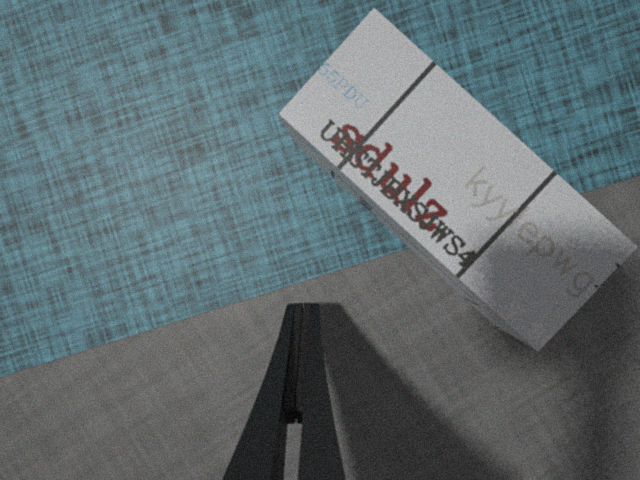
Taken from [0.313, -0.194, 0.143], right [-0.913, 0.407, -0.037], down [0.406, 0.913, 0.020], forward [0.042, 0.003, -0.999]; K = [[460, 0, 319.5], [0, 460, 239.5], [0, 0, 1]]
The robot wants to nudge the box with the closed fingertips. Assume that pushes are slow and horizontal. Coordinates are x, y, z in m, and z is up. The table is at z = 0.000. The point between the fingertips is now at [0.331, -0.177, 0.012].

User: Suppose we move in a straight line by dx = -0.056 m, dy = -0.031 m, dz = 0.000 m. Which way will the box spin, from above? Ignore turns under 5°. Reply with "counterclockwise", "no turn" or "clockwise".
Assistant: clockwise

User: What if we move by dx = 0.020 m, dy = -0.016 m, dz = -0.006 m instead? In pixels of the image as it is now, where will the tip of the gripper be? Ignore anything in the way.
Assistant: [223, 283]

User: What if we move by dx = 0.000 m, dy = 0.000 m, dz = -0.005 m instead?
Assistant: [304, 306]
